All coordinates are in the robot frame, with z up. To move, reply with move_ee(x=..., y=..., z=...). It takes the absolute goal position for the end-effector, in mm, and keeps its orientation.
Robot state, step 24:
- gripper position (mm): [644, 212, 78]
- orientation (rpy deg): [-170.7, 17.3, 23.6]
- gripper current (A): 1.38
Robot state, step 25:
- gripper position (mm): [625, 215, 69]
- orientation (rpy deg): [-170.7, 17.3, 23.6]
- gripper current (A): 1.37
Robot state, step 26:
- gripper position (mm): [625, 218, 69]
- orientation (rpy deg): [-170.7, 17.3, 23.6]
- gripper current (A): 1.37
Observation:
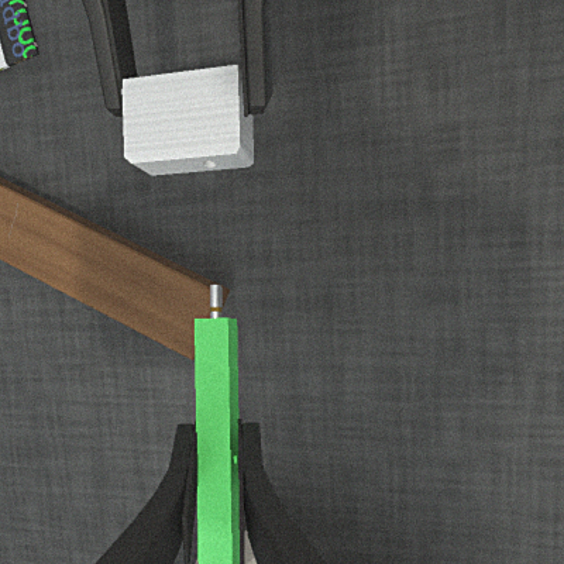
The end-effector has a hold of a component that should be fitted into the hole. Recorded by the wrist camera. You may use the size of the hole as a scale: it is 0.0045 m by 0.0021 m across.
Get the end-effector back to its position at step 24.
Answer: move_ee(x=644, y=212, z=78)
